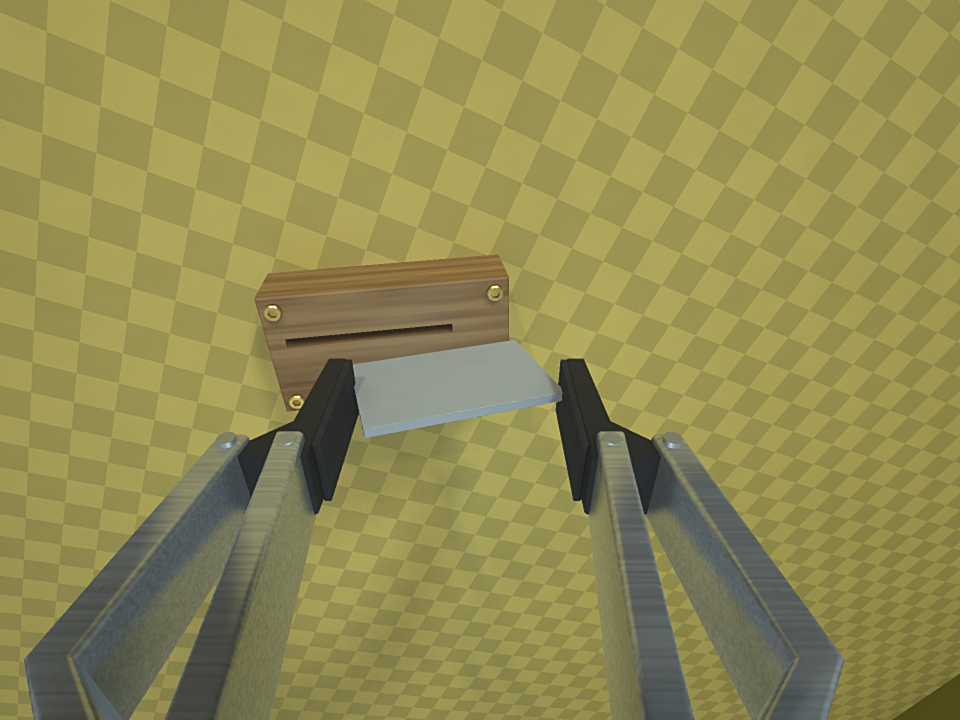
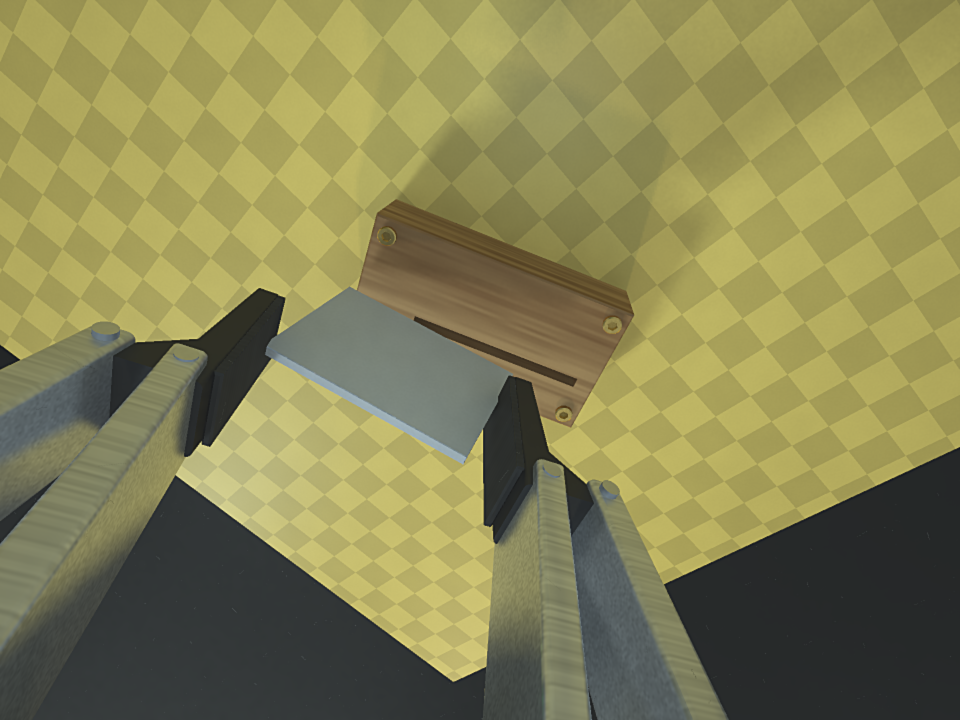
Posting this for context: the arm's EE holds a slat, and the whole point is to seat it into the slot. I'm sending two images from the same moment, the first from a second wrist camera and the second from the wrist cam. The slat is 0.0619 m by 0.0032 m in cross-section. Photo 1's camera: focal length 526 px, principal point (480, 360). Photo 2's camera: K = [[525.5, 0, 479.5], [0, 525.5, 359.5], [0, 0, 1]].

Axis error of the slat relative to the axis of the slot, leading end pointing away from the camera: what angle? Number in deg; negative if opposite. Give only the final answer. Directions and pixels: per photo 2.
-6
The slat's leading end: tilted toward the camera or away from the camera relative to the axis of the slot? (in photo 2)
toward
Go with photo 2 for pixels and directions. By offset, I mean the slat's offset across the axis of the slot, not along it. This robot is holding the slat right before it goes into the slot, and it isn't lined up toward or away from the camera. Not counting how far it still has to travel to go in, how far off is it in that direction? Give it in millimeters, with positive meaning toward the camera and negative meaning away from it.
+5 mm
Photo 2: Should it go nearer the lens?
No
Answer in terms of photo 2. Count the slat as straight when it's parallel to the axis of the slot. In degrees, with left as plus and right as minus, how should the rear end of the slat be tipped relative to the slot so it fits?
-10°
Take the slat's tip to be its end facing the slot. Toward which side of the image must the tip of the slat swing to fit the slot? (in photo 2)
Left
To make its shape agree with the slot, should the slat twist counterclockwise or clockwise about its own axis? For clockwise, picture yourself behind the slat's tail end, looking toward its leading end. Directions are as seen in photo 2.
counterclockwise
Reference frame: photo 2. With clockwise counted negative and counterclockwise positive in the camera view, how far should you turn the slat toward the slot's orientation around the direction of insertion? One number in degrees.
+2°
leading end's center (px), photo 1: (435, 355)
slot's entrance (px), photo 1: (370, 335)
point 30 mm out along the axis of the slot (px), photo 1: (366, 379)
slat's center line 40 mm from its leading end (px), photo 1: (466, 408)
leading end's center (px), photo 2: (429, 333)
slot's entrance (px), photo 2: (495, 352)
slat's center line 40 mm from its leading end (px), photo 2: (368, 397)
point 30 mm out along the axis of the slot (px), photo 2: (485, 395)
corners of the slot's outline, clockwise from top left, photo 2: (414, 316), (577, 379), (573, 387), (412, 324)
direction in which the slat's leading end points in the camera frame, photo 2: [0.33, -0.47, 0.82]
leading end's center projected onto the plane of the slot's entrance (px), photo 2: (436, 318)
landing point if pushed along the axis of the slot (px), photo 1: (433, 339)
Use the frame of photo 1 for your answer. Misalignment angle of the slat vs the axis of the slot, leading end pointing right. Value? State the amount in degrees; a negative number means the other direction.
-10
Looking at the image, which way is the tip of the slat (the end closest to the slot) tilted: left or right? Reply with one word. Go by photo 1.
left
